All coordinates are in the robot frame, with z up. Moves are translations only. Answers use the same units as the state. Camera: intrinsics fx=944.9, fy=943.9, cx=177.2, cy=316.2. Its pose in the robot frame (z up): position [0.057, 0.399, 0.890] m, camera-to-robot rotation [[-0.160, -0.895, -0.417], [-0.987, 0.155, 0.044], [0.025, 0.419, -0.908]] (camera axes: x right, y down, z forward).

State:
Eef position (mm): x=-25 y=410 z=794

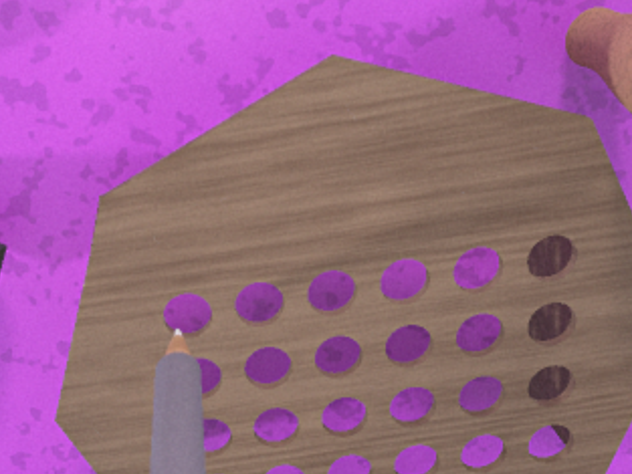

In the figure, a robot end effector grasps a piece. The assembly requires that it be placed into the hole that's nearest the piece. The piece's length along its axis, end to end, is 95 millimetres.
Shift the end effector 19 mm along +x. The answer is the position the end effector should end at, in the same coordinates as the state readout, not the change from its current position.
x=-6 y=410 z=794
